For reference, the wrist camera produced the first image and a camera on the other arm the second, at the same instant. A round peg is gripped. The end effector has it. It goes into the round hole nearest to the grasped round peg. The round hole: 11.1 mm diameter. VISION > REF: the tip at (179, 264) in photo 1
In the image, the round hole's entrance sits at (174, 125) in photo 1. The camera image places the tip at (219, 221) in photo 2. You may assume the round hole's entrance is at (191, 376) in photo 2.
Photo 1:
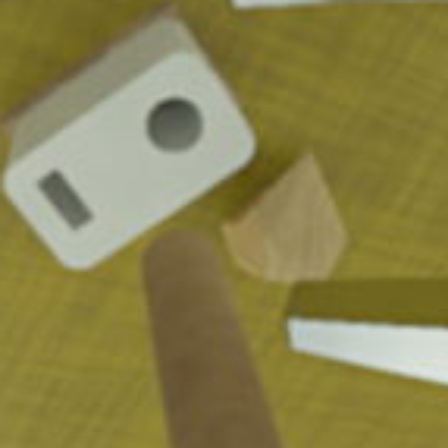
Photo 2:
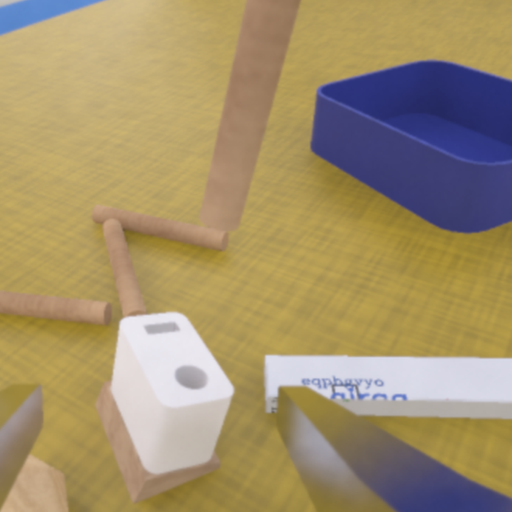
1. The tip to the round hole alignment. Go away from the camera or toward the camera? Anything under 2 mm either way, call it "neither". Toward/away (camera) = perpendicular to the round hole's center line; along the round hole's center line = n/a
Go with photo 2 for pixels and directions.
toward
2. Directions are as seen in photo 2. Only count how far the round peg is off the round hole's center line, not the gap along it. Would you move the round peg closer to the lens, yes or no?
Yes
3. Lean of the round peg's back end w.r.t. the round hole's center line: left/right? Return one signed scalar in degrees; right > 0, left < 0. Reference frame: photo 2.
0
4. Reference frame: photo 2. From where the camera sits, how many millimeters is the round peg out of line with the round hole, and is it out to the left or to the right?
3.4 mm, to the left
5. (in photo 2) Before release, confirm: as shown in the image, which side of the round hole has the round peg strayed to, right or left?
Left
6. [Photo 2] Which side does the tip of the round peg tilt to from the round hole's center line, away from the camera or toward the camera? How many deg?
1° away
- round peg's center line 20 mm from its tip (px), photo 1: (198, 339)
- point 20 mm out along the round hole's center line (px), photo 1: (186, 161)
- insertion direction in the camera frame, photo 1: [-0.03, -0.30, 0.95]
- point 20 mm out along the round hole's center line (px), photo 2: (204, 327)
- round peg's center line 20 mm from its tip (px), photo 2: (237, 145)
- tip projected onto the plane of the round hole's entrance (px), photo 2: (183, 365)
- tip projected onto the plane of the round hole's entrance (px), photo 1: (152, 143)
